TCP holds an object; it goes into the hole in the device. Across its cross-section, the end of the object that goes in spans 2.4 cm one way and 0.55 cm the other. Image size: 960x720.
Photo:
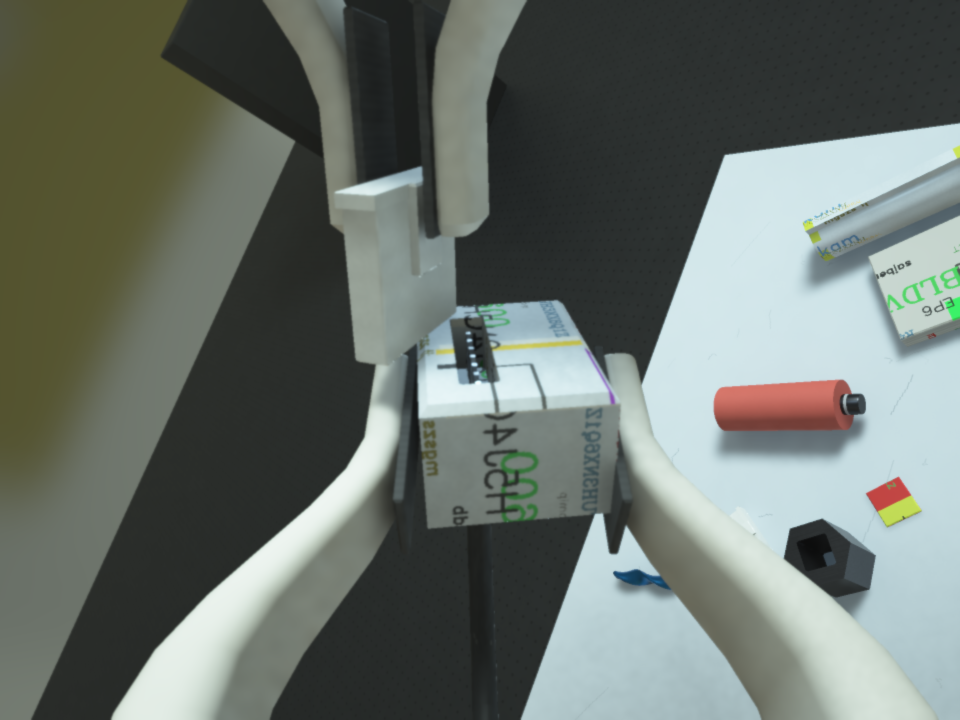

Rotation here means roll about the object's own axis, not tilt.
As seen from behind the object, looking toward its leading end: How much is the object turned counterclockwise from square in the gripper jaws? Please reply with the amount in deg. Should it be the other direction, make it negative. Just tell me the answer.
-10
